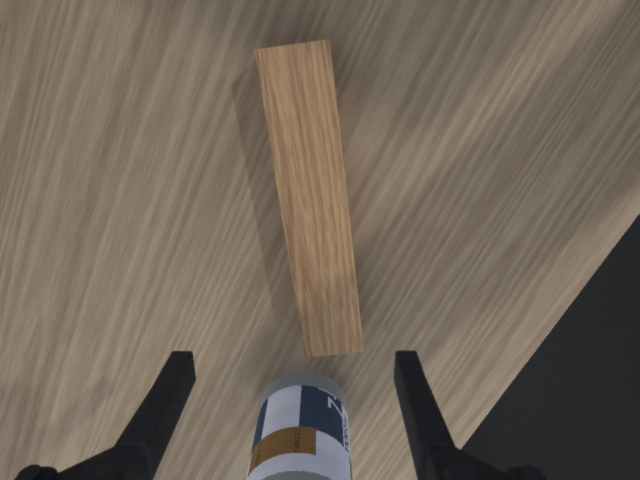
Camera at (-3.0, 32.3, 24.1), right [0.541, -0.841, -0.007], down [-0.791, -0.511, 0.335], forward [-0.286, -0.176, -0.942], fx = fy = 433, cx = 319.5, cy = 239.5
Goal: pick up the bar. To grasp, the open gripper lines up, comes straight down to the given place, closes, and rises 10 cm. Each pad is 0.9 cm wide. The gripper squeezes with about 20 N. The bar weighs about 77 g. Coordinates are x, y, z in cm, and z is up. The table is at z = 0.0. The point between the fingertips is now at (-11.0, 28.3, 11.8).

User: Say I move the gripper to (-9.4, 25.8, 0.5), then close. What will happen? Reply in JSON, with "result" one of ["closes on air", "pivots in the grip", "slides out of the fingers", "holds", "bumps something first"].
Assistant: {"result": "bumps something first"}

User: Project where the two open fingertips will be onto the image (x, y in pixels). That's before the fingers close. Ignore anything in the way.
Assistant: (299, 246) and (414, 246)

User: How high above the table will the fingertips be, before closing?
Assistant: 0.5 cm

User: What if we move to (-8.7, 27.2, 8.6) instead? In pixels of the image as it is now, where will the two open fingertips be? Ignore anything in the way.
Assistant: (268, 287) and (437, 286)

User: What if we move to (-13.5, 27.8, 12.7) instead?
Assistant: (167, 439) and (366, 440)

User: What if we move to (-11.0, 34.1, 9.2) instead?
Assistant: (75, 250) and (255, 249)

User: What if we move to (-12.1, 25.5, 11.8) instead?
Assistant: (250, 423) and (439, 423)

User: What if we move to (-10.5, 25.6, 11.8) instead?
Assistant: (270, 391) and (465, 391)

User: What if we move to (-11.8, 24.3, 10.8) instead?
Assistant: (286, 412) and (462, 412)

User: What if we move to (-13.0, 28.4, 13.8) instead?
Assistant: (141, 449) and (359, 449)

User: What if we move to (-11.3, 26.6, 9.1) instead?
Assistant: (246, 349) and (411, 349)
